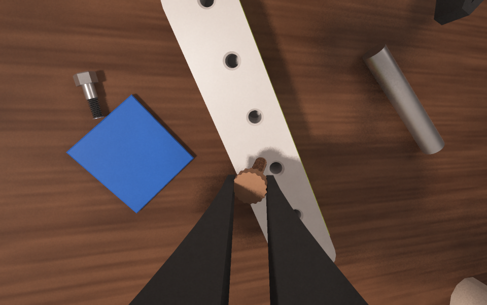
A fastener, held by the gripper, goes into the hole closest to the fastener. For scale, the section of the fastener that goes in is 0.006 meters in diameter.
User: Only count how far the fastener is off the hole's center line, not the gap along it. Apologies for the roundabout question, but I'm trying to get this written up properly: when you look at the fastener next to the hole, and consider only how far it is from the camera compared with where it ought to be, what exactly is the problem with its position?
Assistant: It's too close to the camera

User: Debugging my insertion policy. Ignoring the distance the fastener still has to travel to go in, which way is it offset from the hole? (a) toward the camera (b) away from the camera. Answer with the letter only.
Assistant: a

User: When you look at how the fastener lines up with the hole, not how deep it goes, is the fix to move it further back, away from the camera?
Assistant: Yes

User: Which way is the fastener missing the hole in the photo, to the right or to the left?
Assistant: It's missing it to the left.

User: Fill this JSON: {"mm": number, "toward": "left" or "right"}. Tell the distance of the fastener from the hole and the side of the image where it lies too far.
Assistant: {"mm": 7, "toward": "left"}

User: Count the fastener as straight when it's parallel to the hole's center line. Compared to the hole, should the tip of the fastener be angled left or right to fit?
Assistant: Left.

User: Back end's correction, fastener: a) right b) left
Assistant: a
